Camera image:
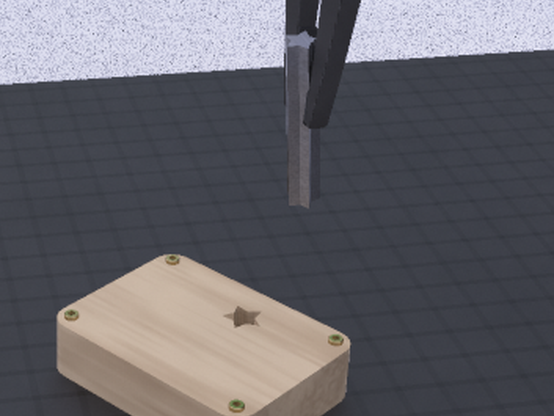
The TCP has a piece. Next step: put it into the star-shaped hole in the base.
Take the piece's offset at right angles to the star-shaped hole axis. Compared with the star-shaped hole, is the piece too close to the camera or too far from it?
Too far
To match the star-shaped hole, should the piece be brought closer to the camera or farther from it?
Closer
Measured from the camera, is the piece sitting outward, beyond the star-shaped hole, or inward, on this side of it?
Outward
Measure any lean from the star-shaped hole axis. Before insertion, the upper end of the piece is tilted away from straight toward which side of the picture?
Left
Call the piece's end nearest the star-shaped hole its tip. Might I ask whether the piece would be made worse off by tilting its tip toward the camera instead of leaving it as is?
No
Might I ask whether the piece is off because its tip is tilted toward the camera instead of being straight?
No
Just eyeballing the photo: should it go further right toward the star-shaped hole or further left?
It should go further left.
